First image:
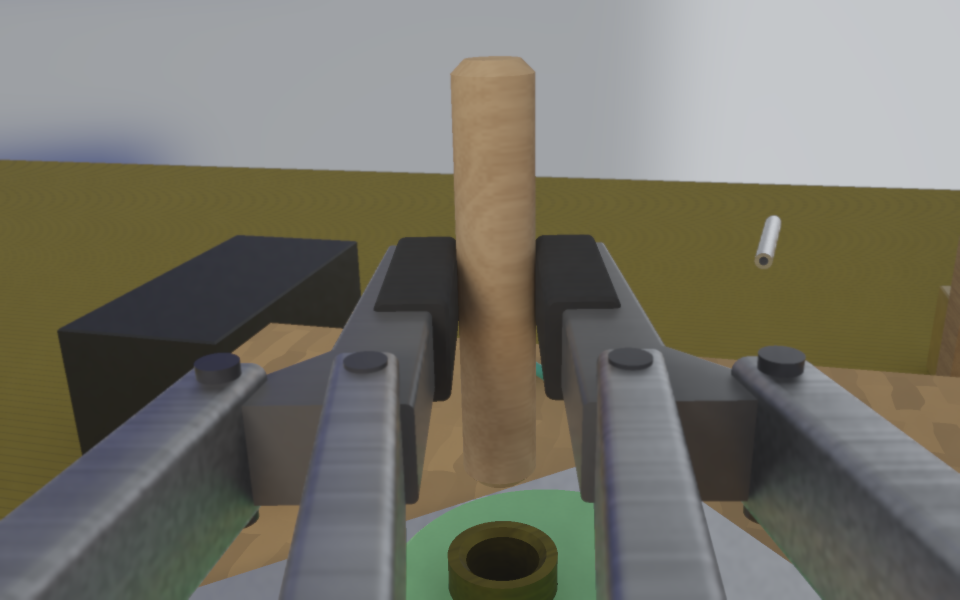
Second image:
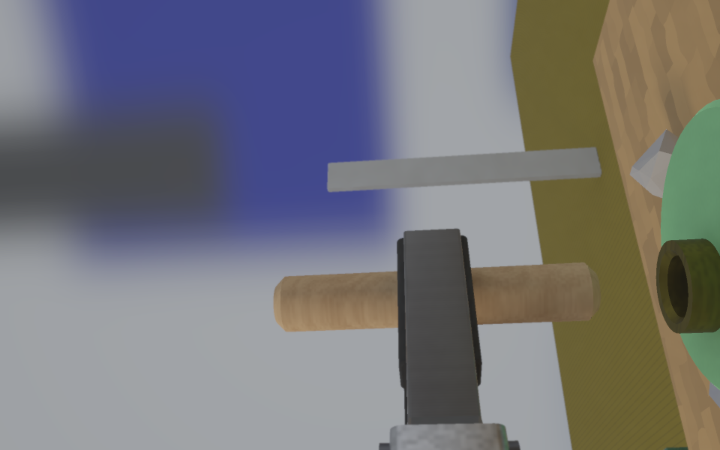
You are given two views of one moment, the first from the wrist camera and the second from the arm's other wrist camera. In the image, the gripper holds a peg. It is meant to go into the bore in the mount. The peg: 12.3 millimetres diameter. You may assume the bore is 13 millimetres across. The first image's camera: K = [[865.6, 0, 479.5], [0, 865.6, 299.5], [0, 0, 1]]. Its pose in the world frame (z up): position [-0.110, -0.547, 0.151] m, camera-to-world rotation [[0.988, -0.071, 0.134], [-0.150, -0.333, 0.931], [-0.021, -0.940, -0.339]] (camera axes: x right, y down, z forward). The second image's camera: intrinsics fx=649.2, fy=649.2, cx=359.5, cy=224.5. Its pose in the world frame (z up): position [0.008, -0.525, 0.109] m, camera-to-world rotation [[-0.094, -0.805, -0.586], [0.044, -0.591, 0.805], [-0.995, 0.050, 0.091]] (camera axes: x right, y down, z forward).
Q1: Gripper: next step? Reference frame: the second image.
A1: It's lined up and straight, so guide it straight in.
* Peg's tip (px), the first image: (500, 474)
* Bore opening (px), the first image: (502, 552)
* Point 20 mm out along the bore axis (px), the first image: (501, 453)
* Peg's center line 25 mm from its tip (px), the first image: (497, 339)
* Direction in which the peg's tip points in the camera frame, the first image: [0.02, 0.94, 0.34]
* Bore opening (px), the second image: (673, 286)
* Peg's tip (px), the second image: (595, 291)
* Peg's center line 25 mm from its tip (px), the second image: (476, 296)
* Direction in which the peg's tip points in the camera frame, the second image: [0.99, -0.05, -0.09]
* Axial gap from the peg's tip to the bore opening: 15.9 mm
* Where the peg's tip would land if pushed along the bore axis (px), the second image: (673, 287)
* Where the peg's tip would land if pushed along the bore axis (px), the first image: (501, 553)
